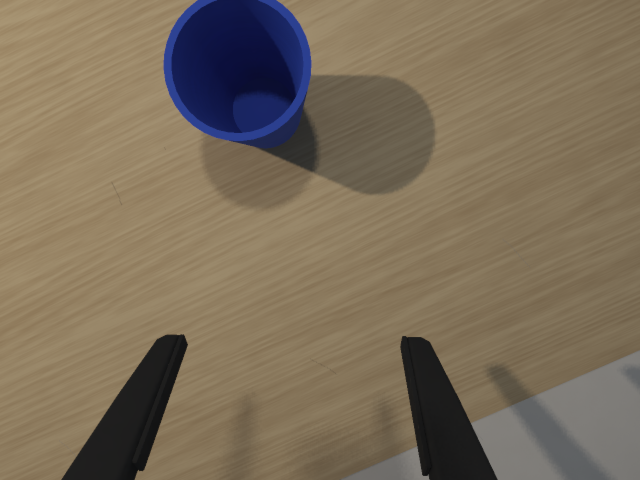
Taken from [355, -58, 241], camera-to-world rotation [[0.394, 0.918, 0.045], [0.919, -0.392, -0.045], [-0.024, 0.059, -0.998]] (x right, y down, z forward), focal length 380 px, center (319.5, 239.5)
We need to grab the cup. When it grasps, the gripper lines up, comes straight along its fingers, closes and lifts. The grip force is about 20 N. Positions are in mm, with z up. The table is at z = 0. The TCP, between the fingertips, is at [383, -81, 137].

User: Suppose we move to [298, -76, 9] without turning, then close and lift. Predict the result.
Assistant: A finger catches its edge, and pushes it aside.

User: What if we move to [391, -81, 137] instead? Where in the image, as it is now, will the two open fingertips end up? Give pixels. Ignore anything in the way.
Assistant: [197, 364] and [411, 366]

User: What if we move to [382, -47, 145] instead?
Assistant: [293, 294] and [530, 295]

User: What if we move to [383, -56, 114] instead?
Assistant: [277, 288] and [456, 289]

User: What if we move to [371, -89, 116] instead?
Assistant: [172, 295] and [350, 296]

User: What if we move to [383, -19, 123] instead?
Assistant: [383, 248] and [579, 249]

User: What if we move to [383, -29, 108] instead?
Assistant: [349, 257] and [522, 258]

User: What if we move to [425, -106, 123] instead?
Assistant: [184, 469] and [368, 472]

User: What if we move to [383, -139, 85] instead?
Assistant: [108, 352] and [249, 353]
